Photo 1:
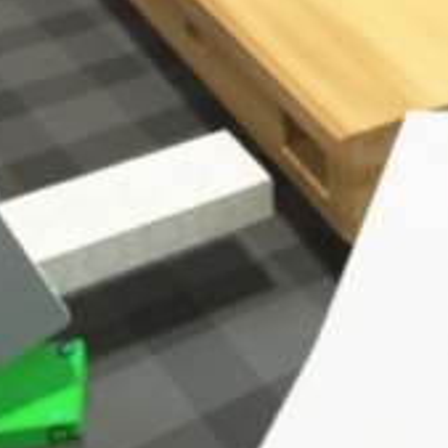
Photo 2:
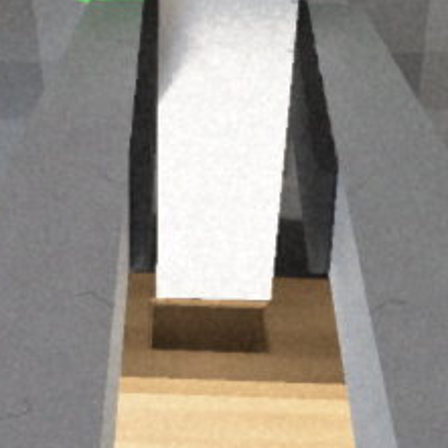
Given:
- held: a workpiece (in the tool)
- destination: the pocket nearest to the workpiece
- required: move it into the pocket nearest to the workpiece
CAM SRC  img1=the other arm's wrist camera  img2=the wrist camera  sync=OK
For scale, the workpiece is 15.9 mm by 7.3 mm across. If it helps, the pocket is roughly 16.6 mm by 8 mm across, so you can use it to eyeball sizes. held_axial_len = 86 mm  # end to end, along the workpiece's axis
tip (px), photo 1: [250, 171]
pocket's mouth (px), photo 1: [302, 150]
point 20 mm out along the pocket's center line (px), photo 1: [188, 186]
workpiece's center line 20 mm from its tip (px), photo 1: [133, 212]
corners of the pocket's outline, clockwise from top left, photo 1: [278, 106], [324, 154], [326, 195], [281, 146]
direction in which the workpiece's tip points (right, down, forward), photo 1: [0.83, -0.31, 0.46]
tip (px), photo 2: [213, 279]
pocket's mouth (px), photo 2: [208, 325]
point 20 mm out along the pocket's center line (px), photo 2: [219, 237]
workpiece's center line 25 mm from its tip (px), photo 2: [219, 158]
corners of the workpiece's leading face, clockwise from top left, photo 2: [158, 258], [268, 261], [269, 301], [157, 298]
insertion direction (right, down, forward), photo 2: [-0.05, 0.74, 0.67]
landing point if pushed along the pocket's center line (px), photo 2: [208, 319]
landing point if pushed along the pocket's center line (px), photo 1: [302, 155]

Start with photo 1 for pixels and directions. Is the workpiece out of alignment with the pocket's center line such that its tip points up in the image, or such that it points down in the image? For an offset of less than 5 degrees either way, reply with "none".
none

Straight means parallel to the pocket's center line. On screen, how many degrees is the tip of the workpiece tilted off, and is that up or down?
1.6°, up

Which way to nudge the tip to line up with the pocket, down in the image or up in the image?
up

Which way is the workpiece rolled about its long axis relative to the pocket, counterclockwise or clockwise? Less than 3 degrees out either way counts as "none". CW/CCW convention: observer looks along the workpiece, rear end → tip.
none

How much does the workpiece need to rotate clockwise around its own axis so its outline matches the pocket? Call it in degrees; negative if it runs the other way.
-0.9

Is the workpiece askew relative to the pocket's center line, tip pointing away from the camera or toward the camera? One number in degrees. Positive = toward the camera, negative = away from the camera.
-2.0

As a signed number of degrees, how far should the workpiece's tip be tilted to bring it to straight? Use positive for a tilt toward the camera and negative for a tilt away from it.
+2.0°
